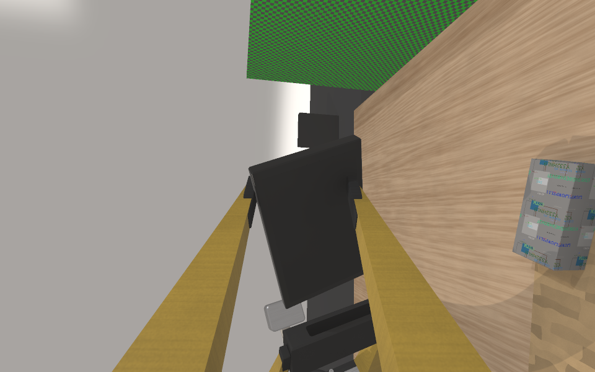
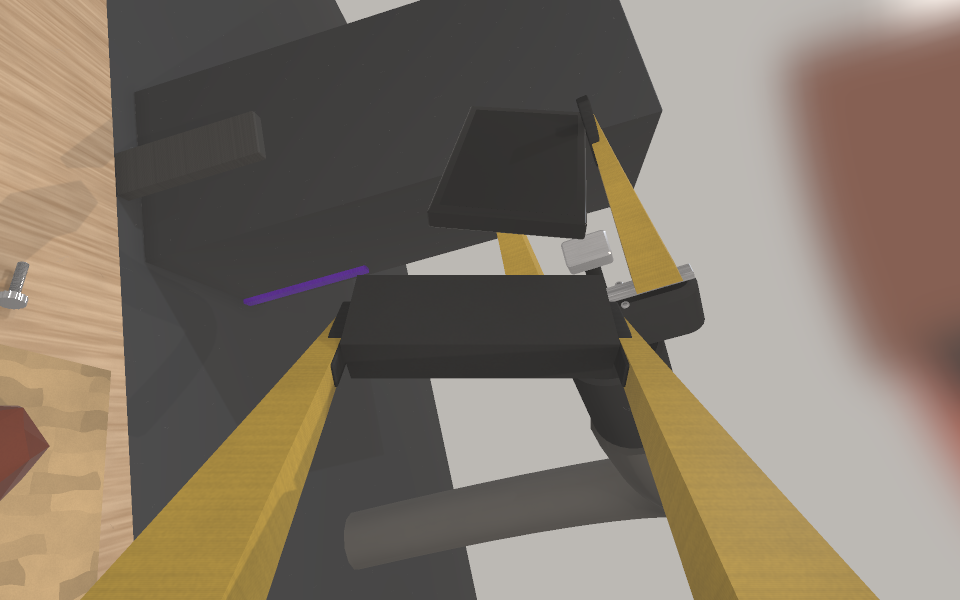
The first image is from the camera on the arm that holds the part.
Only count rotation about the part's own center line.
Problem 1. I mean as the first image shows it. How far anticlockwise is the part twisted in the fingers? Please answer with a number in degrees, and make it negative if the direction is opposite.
24
